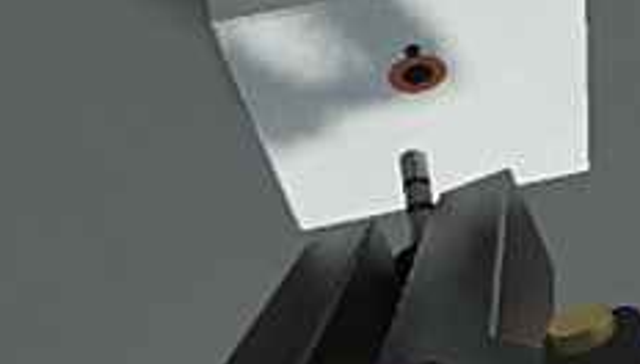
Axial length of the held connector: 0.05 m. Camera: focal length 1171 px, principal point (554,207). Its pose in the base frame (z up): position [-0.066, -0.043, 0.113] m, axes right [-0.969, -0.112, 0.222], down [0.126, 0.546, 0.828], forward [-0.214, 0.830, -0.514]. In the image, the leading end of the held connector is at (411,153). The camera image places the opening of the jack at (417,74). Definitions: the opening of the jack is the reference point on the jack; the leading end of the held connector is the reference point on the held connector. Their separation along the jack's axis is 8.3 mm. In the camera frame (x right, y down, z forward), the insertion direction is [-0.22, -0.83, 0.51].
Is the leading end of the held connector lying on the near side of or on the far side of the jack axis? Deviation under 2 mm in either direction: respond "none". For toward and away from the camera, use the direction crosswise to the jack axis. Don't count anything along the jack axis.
far side

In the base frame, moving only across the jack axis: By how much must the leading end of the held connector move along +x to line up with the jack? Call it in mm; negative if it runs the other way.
-2.0

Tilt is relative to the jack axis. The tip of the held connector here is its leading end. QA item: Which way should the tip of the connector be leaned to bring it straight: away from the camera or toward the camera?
The tip should be leaned 5.8° away from the camera.

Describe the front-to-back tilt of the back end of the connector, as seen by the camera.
Leaning away from the camera

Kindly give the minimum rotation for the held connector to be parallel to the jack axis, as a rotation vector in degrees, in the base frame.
[6, -1, 0]

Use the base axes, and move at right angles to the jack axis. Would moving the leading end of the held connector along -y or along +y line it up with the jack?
-y

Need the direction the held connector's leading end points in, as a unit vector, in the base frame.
[-0.02, -0.10, -0.99]

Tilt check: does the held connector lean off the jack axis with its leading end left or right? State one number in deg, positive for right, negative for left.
1.8

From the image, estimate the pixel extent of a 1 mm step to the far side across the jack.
5.1

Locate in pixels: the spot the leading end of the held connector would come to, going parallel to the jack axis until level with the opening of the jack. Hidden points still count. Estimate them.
(401,101)
